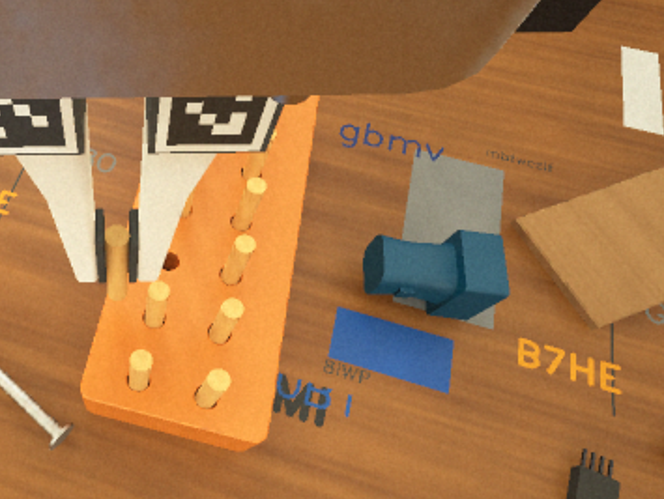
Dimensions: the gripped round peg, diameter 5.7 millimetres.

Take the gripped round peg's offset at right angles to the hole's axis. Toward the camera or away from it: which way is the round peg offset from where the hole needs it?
Toward
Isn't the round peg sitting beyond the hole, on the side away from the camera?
No
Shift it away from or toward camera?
Away
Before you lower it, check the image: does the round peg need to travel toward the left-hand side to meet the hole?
No
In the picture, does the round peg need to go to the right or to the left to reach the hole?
It needs to go to the right.
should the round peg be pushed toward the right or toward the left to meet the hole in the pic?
toward the right
